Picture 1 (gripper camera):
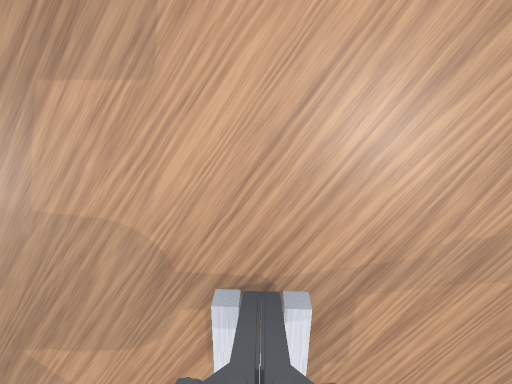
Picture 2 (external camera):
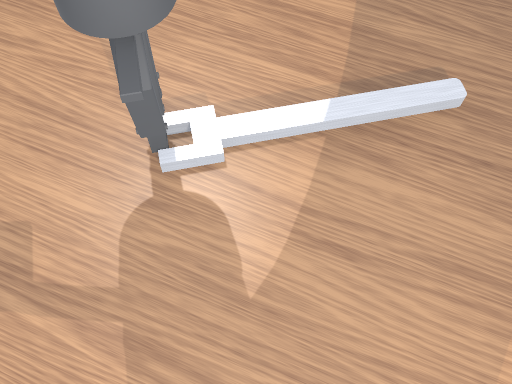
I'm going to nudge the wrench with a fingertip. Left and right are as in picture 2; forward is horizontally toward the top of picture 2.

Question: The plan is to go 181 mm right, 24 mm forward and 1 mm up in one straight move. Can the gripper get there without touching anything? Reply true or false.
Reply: false
